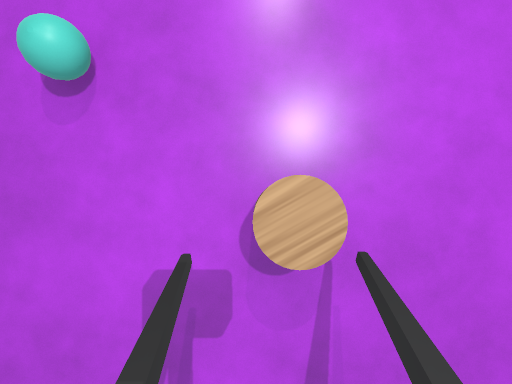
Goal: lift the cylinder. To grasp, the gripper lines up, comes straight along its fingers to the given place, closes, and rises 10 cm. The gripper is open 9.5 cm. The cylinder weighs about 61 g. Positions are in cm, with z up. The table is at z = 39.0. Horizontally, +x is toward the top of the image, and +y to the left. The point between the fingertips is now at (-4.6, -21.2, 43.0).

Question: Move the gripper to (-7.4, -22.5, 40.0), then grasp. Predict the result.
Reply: The fingers miss it, and close on air.
